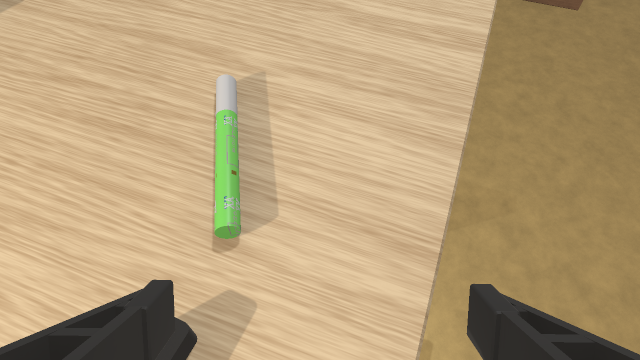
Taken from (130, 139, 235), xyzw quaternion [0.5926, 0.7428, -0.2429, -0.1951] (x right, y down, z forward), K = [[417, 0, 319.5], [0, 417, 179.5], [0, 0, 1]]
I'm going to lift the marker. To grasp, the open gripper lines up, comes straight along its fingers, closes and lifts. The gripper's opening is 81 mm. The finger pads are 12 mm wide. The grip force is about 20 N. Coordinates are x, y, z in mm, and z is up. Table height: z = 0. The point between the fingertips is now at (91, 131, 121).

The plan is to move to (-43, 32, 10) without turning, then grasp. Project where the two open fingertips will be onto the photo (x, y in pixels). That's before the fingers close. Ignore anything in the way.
(169, 149) and (283, 150)

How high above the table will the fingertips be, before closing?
10 mm

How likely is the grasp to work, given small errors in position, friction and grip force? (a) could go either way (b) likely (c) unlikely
b
